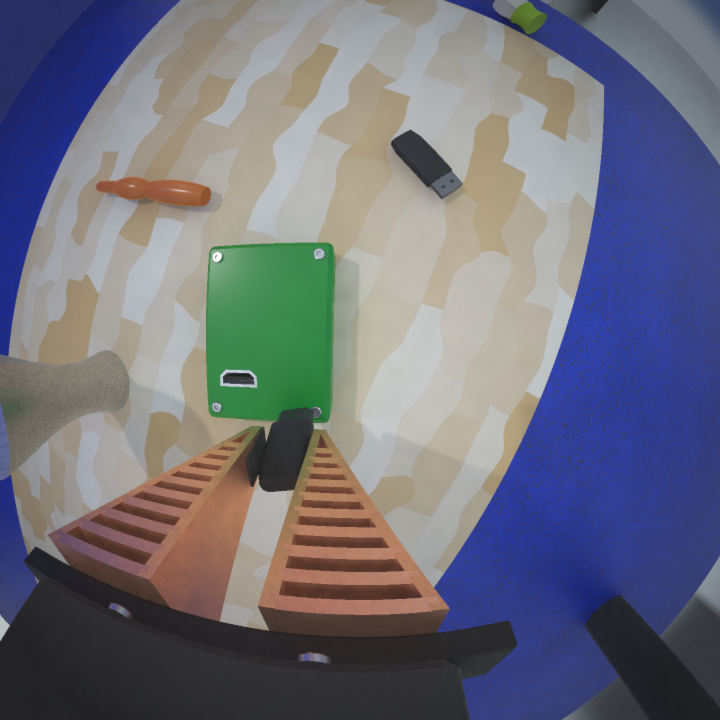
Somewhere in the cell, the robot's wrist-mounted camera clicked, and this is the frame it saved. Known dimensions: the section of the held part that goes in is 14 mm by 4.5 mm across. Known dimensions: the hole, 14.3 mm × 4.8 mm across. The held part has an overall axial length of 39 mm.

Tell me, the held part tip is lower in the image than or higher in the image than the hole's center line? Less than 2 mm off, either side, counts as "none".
lower

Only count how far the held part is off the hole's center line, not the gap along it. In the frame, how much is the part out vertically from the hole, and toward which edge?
13 mm, toward the bottom edge

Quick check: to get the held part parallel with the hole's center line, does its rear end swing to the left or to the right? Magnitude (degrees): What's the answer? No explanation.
1° left

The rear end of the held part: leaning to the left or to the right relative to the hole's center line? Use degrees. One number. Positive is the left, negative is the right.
-1

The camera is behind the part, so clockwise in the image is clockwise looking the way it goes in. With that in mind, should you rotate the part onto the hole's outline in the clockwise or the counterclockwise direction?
Rotate it in the clockwise direction.

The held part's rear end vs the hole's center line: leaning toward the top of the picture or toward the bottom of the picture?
down

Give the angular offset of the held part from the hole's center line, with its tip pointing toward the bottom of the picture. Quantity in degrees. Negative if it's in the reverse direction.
-19

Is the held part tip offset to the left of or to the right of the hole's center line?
right

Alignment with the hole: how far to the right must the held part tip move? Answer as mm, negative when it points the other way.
-25
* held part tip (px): [295, 413]
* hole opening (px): [238, 378]
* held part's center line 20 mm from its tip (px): [288, 445]
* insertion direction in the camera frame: [-0.03, -0.11, 0.99]
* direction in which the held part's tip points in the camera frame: [-0.04, -0.43, 0.90]
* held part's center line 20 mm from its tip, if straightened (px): [285, 428]
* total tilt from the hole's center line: 19°
